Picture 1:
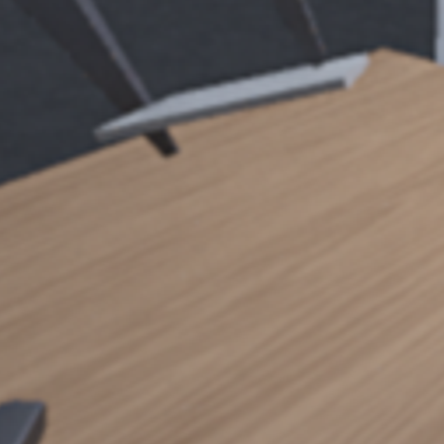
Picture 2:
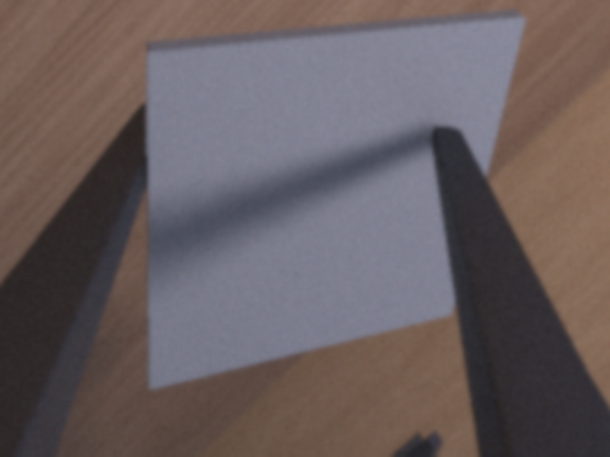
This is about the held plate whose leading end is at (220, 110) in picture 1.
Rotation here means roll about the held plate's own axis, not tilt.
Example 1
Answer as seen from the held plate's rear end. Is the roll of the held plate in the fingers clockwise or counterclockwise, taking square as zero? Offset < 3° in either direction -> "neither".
counterclockwise

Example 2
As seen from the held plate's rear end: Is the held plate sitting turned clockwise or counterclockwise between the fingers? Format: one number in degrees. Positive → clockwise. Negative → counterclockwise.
-19

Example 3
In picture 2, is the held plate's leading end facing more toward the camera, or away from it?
away
